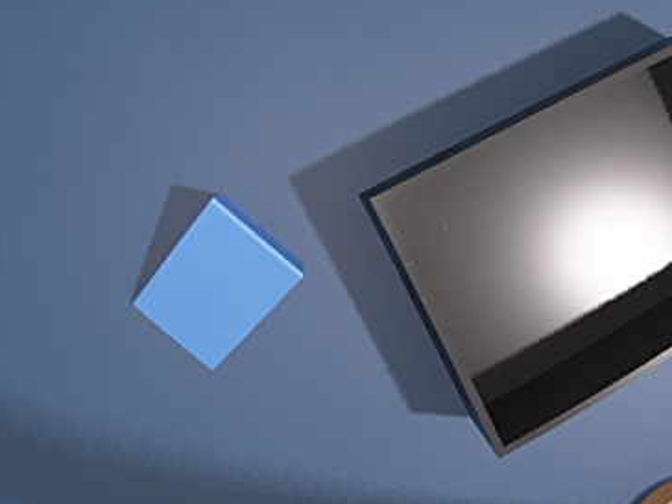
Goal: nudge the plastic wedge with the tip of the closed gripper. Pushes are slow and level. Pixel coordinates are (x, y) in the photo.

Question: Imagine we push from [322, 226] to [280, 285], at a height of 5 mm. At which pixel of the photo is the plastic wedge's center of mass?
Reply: [227, 272]

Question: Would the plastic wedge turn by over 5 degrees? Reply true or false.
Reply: true
